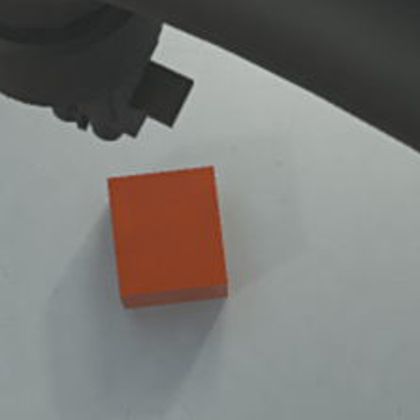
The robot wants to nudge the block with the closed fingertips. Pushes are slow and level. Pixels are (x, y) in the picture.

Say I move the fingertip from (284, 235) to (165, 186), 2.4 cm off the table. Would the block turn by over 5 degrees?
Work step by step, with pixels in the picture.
In the picture, it goes mostly left.
The center of mass is at (168, 238).
The push's line passes above the center of mass.
Pushing left, above the center of mass, turns it counterclockwise.
Answer: Yes
